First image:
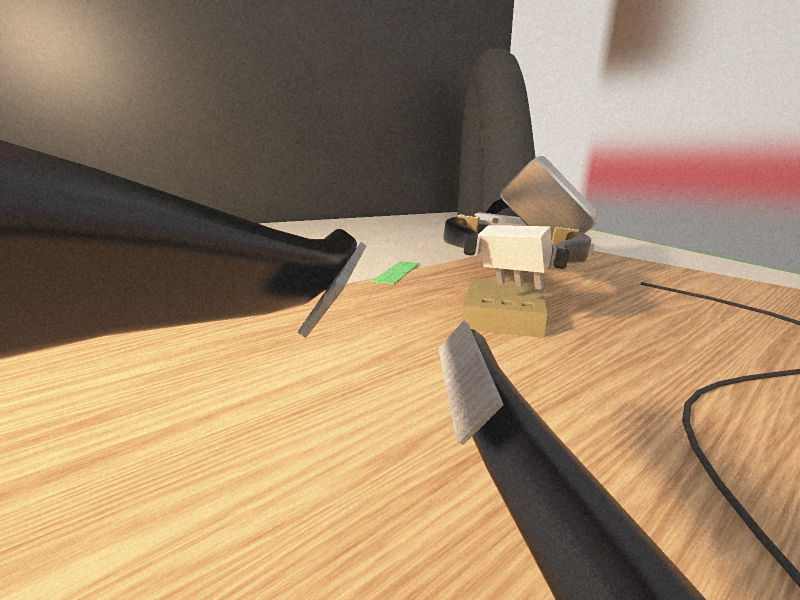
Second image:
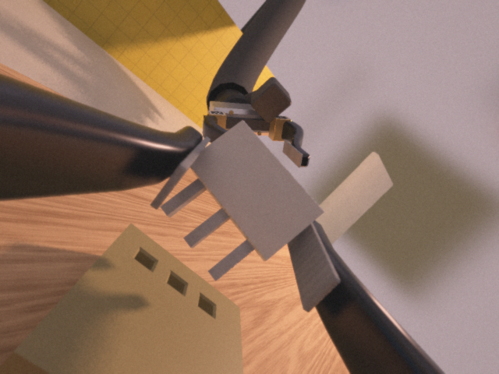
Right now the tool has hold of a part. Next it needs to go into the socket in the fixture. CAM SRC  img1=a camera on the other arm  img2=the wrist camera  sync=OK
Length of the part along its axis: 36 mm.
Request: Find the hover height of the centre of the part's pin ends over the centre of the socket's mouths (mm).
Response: 12
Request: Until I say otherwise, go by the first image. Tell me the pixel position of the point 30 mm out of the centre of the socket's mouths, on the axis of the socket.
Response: (512, 255)
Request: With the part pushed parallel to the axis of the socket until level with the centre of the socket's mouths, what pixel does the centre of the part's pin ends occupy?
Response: (517, 303)
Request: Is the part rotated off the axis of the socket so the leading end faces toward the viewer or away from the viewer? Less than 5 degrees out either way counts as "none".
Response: away
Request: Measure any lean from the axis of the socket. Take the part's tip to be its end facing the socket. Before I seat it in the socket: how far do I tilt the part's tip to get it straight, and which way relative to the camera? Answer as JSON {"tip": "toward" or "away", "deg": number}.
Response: {"tip": "toward", "deg": 14}
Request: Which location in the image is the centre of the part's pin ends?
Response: (519, 285)
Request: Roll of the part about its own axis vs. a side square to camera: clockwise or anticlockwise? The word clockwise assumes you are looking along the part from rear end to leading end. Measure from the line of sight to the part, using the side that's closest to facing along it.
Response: clockwise
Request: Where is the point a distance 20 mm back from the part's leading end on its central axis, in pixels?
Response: (515, 255)
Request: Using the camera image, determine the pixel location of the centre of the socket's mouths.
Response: (507, 302)
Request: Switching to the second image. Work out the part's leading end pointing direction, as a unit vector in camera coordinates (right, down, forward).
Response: [-0.78, 0.61, -0.15]
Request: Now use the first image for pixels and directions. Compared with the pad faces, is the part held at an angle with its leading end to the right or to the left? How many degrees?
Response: 16 degrees right
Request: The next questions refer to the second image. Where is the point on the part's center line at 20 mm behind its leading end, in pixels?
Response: (240, 201)
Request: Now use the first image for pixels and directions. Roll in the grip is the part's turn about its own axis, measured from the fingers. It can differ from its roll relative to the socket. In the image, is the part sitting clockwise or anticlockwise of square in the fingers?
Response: clockwise
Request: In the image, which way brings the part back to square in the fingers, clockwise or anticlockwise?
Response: anticlockwise
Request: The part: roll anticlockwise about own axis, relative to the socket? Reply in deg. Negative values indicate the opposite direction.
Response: -24
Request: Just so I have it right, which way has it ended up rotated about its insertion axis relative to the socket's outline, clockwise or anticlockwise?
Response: Clockwise
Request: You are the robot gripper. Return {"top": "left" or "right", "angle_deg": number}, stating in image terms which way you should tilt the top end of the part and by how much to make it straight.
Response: {"top": "right", "angle_deg": 11}
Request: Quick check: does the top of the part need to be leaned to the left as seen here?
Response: No.
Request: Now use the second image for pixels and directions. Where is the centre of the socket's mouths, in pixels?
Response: (177, 282)
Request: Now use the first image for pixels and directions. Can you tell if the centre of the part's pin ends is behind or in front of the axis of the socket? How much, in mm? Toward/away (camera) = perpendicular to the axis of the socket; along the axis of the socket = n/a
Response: 0 mm
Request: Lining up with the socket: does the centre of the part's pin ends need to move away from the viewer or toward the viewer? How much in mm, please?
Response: 0 mm
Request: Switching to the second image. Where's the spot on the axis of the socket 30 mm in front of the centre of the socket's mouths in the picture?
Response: (244, 213)
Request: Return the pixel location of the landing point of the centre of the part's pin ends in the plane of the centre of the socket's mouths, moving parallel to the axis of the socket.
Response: (162, 270)
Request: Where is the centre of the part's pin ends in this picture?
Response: (188, 243)
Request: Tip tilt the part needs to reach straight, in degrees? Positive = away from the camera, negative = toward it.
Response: +16°
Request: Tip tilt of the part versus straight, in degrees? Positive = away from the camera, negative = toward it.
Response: -16°
